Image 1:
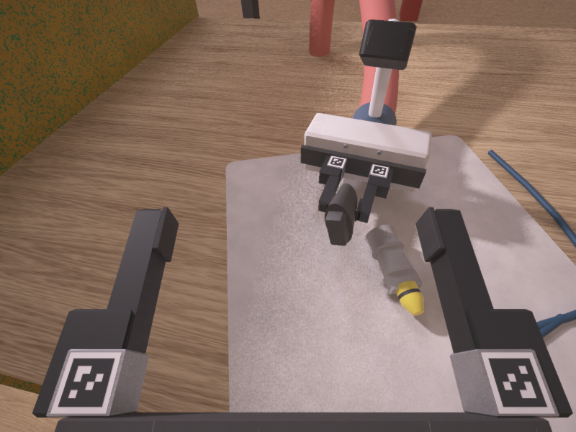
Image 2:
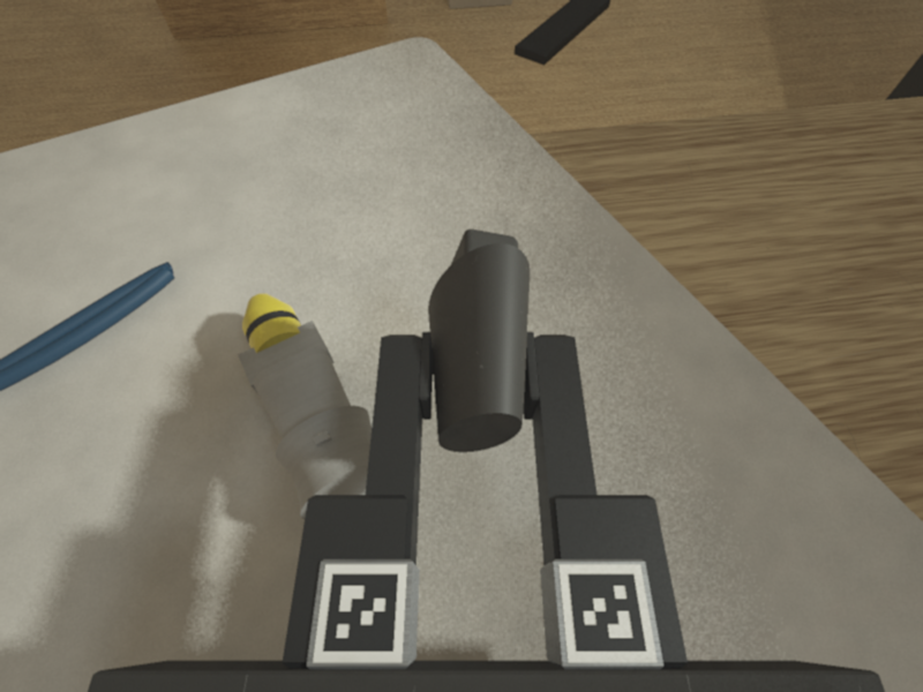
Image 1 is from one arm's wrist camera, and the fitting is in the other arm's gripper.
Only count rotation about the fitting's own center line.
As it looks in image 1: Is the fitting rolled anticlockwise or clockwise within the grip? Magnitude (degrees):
Anticlockwise, 15.2 deg
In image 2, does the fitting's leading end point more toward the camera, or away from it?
Away
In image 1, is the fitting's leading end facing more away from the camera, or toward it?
Toward
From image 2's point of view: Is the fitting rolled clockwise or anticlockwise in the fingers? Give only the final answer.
Clockwise
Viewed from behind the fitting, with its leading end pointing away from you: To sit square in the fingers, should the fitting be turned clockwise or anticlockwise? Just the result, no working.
Anticlockwise
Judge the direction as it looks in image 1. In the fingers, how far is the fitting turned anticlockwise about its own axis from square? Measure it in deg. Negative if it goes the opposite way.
15.2
